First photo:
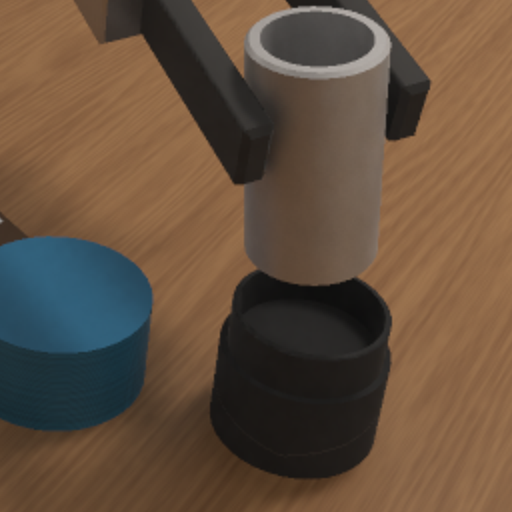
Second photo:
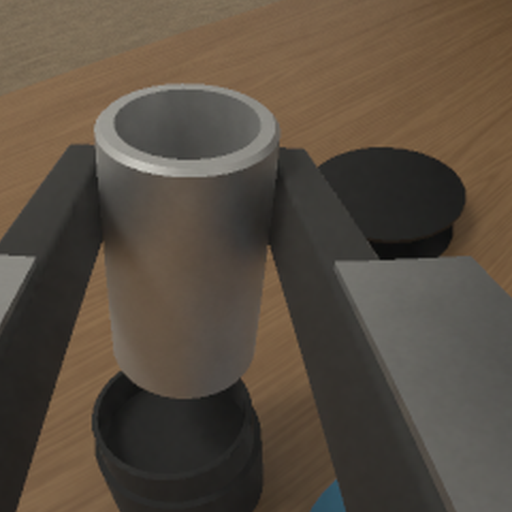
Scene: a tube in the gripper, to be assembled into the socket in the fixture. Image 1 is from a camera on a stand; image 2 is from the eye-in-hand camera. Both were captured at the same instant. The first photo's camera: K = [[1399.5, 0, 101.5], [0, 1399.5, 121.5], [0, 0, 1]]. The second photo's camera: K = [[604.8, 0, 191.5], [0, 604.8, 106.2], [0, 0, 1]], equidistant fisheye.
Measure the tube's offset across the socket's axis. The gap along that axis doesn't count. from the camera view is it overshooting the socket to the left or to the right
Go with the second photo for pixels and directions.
to the right
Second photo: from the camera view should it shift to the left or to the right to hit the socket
to the left
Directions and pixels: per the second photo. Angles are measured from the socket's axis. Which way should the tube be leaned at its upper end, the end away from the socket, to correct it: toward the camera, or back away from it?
Back away from it
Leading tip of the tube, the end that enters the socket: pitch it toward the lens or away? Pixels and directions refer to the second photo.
Toward the lens
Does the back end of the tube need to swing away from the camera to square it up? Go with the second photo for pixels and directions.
Yes
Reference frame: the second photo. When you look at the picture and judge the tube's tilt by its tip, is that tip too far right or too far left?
The tip is too far left.
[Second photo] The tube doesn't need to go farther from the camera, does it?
No, it doesn't.
